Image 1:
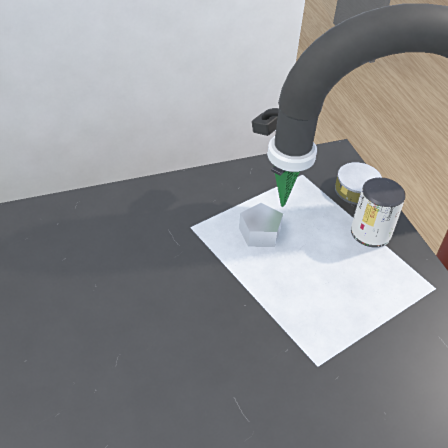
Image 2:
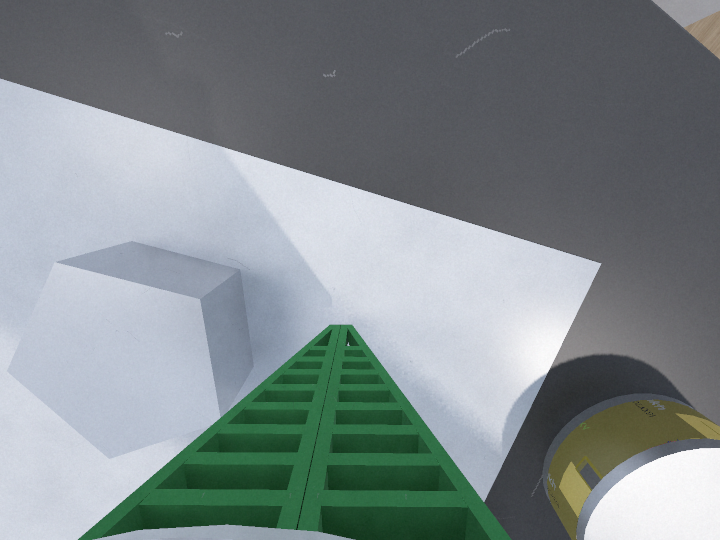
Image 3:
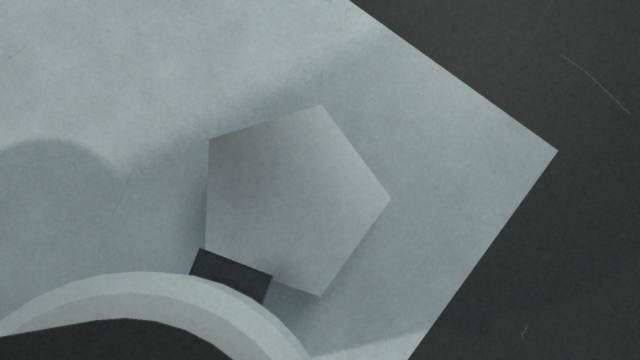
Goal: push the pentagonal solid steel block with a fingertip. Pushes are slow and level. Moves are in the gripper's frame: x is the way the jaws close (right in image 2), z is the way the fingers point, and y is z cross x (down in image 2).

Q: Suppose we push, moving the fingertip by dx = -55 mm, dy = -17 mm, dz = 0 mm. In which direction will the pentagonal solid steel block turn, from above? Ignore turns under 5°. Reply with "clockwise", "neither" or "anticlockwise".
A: anticlockwise
